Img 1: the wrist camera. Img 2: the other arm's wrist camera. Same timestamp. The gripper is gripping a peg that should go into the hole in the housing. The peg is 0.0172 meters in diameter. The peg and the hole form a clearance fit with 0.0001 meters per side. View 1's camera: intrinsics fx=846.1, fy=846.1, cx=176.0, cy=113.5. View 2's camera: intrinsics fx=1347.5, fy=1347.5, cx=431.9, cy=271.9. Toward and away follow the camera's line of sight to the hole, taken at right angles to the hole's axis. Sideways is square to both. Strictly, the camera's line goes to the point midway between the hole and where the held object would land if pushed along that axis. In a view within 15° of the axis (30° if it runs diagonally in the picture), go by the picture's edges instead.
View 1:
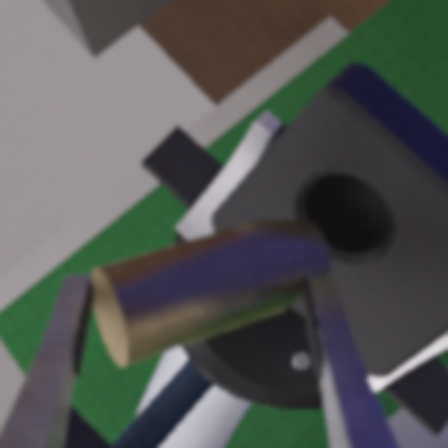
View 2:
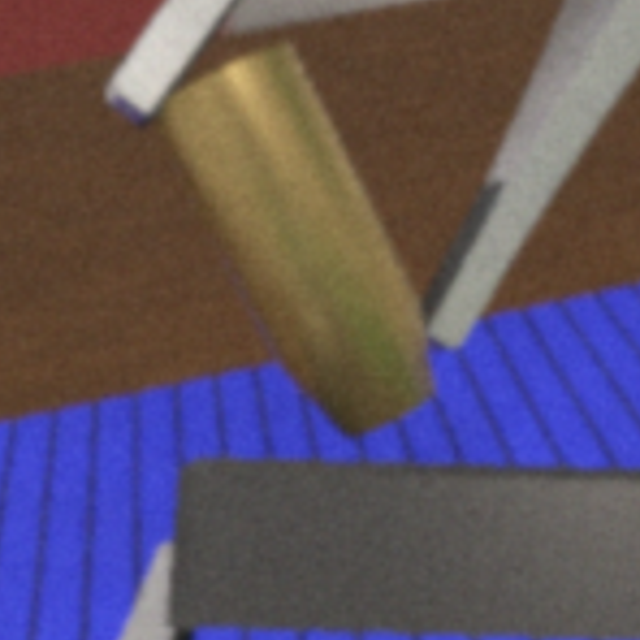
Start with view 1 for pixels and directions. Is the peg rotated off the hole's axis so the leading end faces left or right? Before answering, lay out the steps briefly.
Leading end at (312, 250)
30 mm back along its center line: (168, 297)
If it were straight, that would be at (243, 343)
The difference has a component of 90.1 px left
At about 6.02 px/mm, that's 90.1 / 6.02 = 15.0 mm
Its back end leans asin(15.0 / 30) = 30° that way, so its leading end points right
Final answer: right
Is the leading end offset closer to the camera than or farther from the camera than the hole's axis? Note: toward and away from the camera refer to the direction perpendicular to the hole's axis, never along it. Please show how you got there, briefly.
View 1: leading end at (312, 250), hole at (344, 218)
View 2: leading end at (390, 413), hole at (394, 485)
Let g be the gap along the axis, d the offset away from view 1's camera, and s the offset to the right in view 1
s ≈ -1.1 mm
In view 1 it looks 8.4 mm out along the axis: 0.58 g + 0.81 d = 8.4
In view 2 it looks 7.9 mm out along the axis: 1.0 g + 0.09 d - 0.01 s = 7.9
Solving: g = 7.4 mm, d = 5.0 mm
Final answer: farther
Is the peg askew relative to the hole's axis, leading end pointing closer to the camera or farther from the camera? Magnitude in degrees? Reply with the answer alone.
18° closer
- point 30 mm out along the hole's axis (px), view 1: (281, 303)
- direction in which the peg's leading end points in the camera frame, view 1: [0.90, -0.21, 0.37]
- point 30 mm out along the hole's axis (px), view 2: (403, 232)
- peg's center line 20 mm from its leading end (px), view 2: (308, 254)
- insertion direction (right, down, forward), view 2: [-0.03, 0.97, -0.24]
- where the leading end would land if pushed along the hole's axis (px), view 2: (387, 481)
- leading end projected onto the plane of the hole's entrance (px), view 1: (327, 231)
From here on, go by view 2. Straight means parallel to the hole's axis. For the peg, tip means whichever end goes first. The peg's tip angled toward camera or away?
away
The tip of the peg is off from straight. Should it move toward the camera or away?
toward
